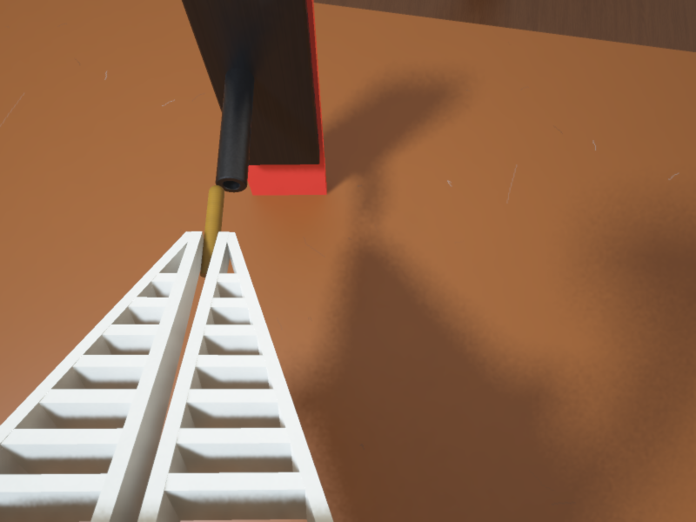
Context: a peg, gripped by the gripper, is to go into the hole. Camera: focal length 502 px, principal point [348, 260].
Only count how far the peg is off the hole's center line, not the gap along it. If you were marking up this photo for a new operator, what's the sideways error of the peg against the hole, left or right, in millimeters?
Left, 4.1 mm
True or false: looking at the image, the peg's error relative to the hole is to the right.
False
